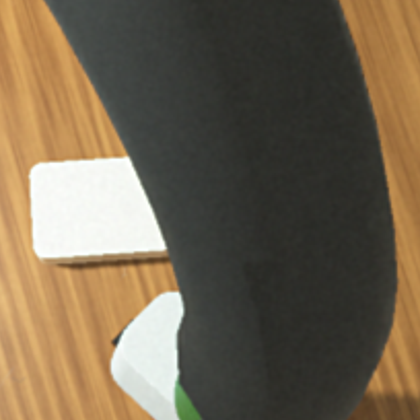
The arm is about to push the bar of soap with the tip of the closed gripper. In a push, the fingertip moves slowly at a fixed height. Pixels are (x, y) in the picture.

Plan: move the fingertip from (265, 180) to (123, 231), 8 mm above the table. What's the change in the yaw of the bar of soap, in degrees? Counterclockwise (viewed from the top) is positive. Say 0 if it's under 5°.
-14
